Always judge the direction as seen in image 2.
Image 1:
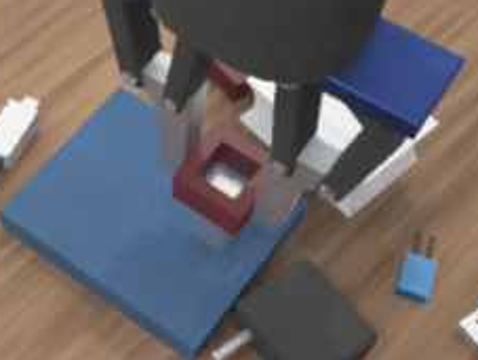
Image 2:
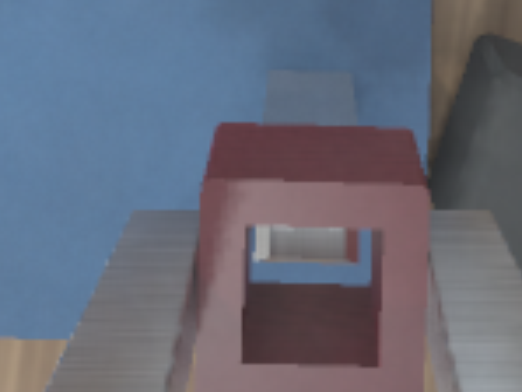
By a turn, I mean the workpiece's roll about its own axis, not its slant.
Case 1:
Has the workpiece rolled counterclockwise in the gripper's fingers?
No
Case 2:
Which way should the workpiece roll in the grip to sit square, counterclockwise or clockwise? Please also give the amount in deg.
2 deg counterclockwise
